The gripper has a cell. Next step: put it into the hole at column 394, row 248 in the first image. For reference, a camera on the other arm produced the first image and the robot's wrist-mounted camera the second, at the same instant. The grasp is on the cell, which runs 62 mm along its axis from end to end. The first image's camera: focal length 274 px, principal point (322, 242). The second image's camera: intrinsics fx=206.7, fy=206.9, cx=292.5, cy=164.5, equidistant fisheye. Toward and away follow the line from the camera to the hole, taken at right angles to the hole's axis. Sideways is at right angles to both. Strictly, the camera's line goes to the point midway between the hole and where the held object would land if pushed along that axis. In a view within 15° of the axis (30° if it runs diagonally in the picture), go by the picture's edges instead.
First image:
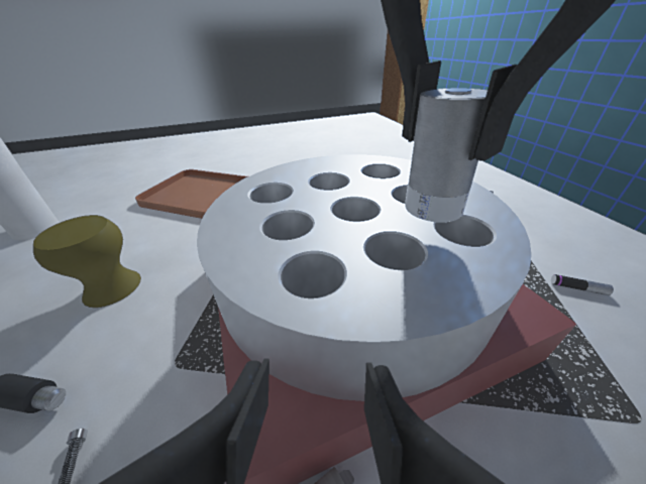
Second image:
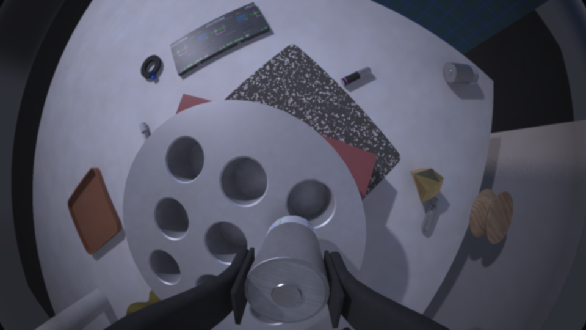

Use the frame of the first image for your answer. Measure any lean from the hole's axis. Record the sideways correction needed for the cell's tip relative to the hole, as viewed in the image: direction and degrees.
Left, 2°
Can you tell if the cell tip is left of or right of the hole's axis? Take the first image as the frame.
Right
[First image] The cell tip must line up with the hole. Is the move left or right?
Left
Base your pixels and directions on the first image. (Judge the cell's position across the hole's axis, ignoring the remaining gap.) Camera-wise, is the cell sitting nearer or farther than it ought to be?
farther
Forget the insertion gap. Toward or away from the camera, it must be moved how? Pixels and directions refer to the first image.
Toward the camera
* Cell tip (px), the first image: (433, 208)
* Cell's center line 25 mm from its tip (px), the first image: (441, 167)
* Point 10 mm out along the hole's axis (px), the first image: (397, 235)
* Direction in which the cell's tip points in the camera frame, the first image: [0.05, 0.81, 0.58]
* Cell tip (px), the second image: (292, 239)
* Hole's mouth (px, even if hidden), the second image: (288, 265)
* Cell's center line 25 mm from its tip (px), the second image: (290, 255)
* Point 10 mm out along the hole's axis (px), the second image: (288, 271)
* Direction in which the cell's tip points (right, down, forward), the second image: [0.03, -0.01, 1.00]
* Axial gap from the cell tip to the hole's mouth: 17.4 mm
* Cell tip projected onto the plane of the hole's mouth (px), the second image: (292, 231)
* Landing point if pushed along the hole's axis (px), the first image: (427, 232)
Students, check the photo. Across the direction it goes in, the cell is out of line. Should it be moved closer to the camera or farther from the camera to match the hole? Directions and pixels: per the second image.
Farther
